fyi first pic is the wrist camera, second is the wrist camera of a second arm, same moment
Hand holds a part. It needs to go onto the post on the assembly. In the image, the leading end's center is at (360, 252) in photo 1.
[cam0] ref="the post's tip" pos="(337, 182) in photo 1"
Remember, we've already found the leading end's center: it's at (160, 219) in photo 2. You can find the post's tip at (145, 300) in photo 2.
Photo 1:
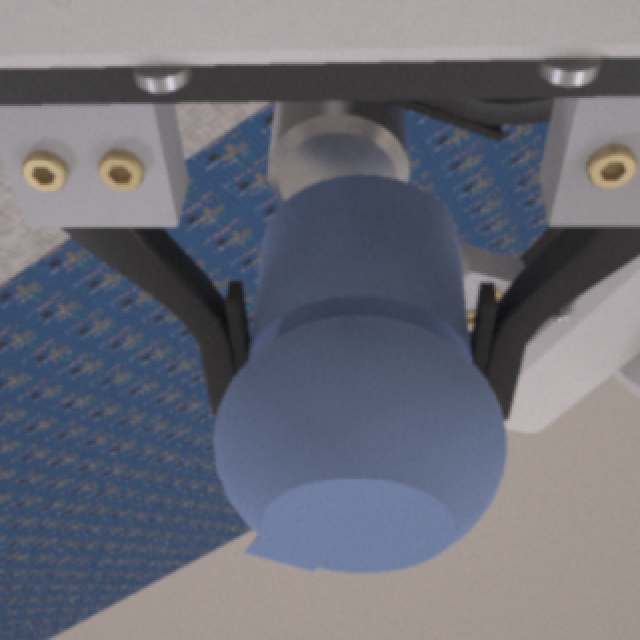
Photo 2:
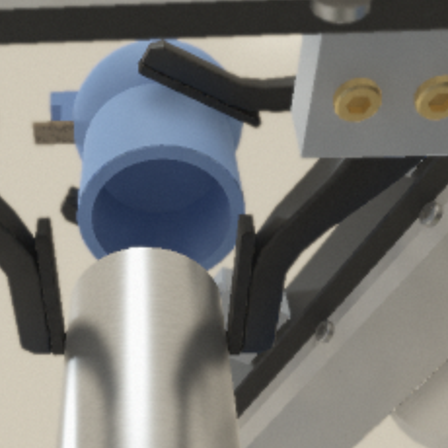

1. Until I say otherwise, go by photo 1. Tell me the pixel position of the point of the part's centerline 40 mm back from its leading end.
(358, 476)

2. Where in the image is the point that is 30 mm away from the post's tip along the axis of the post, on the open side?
(332, 311)

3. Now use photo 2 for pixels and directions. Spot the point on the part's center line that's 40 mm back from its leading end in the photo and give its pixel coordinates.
(156, 114)

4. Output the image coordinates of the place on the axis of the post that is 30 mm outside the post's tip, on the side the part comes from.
(143, 198)

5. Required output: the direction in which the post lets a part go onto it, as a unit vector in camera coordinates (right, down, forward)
[-0.06, 0.60, -0.80]

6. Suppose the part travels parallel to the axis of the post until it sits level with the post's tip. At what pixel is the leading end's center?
(163, 286)

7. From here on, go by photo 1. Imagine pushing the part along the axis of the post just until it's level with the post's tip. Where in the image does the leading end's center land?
(360, 176)

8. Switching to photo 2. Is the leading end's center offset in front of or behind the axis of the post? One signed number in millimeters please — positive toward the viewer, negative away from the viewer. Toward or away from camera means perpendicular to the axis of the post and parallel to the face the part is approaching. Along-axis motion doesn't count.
2.7

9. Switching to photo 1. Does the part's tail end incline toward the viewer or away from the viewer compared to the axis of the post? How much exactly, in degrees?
0°

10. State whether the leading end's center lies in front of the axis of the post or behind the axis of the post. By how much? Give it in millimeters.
In front, 1.4 mm
